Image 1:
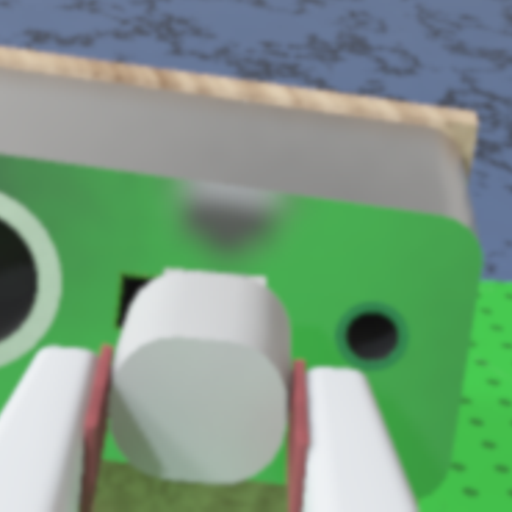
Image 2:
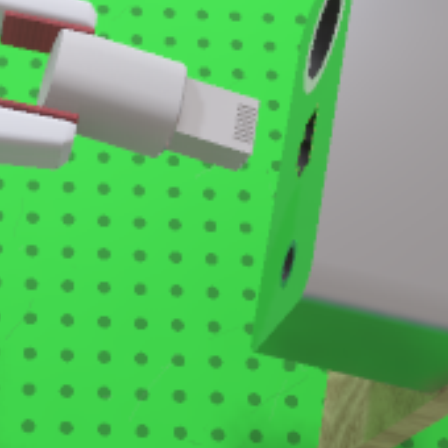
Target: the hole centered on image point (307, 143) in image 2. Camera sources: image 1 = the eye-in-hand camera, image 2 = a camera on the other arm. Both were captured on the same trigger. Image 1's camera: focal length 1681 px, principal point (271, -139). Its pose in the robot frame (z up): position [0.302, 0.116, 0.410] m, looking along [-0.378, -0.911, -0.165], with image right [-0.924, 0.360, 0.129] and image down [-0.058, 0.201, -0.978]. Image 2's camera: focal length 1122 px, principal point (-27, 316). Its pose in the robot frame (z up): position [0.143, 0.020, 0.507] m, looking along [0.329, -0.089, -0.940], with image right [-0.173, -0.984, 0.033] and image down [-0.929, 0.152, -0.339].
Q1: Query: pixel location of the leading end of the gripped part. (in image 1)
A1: (213, 301)
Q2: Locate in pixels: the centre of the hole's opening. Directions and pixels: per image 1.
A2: (167, 307)
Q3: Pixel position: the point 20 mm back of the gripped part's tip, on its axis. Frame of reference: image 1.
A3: (206, 352)
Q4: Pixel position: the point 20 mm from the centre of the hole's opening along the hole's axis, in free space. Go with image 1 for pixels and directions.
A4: (148, 383)
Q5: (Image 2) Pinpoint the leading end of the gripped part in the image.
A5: (248, 136)
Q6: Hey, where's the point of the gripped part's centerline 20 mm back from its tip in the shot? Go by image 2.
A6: (145, 104)
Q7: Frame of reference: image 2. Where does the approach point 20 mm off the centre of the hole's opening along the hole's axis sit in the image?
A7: (203, 119)
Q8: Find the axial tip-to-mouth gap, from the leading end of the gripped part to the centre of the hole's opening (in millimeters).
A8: 12.3 mm
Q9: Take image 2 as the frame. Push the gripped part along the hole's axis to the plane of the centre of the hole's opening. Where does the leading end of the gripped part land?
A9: (315, 151)
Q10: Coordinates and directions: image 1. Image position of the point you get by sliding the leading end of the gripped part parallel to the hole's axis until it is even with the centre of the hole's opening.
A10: (221, 259)
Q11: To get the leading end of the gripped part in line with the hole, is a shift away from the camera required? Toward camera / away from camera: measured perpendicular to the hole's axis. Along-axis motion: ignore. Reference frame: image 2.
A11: yes
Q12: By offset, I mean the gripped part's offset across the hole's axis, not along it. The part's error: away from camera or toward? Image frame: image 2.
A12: Toward the camera.
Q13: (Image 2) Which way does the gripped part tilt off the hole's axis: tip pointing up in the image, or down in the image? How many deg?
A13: down, 4.2°
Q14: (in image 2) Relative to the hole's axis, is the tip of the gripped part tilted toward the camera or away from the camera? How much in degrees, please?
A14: away, 8.5°
